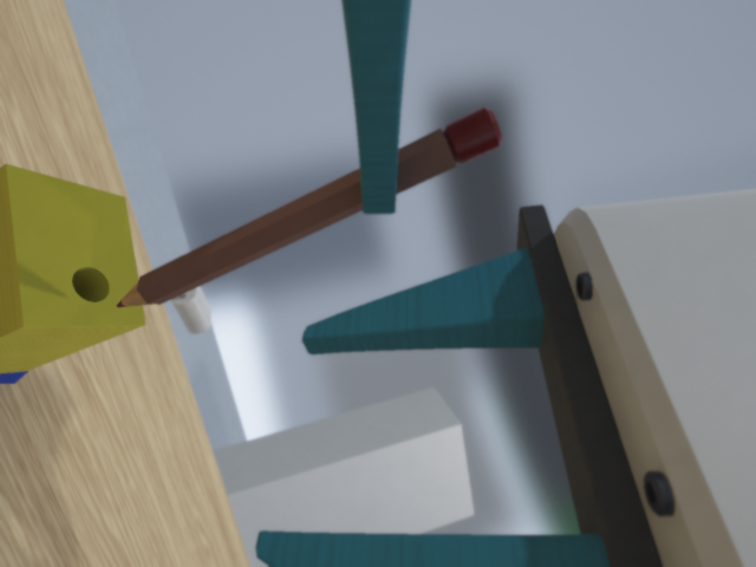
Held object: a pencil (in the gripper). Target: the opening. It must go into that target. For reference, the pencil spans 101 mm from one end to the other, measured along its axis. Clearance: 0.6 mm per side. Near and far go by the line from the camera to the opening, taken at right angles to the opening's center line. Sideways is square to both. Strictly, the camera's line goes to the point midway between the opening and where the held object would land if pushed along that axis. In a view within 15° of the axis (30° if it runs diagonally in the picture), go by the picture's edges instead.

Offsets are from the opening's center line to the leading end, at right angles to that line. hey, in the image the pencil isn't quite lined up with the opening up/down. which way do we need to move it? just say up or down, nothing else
up
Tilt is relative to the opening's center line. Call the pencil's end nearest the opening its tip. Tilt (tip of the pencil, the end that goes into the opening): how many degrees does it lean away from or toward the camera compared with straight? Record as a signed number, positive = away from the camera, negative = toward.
-6.8°
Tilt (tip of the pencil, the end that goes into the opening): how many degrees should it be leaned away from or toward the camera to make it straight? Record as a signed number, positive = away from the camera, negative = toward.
6.8°
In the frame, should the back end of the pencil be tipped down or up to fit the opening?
down
